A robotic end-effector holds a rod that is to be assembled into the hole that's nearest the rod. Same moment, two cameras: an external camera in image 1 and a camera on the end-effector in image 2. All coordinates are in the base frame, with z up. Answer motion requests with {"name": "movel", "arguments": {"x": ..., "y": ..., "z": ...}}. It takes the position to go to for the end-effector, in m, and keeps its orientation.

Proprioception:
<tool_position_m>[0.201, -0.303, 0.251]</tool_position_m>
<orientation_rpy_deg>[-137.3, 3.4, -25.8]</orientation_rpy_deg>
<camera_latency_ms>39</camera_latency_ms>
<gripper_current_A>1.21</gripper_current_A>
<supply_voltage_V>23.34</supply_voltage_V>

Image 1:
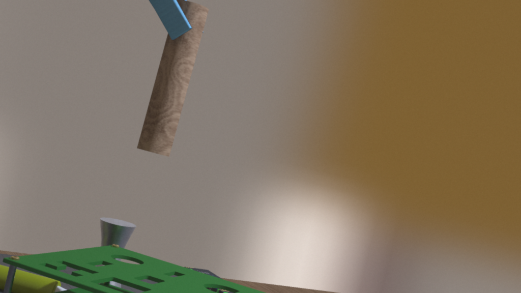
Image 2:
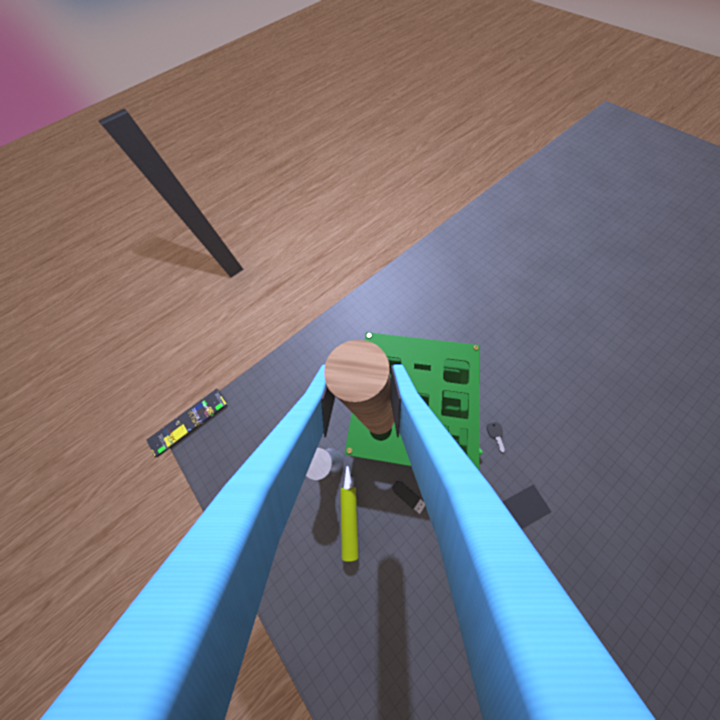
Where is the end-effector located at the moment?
[0.201, -0.303, 0.251]
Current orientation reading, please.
[-137.3, 3.4, -25.8]
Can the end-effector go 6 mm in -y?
{"name": "movel", "arguments": {"x": 0.201, "y": -0.309, "z": 0.251}}
